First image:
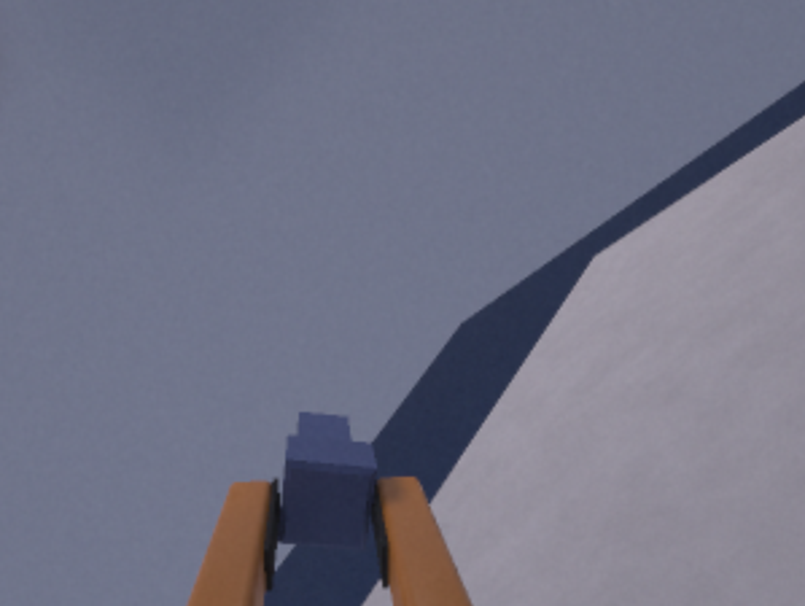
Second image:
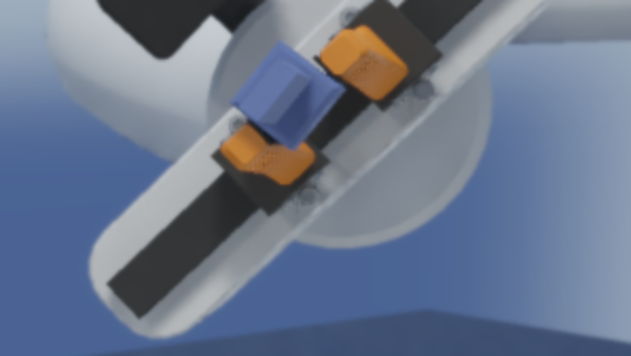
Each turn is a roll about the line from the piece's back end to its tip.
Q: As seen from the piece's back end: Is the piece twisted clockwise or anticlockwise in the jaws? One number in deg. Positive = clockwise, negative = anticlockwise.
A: 8
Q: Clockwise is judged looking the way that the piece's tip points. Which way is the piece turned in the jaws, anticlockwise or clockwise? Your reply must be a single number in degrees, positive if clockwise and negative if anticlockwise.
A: 8
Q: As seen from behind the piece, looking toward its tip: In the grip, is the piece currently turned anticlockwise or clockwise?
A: Clockwise
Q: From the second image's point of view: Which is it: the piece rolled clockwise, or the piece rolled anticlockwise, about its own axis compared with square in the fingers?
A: Anticlockwise
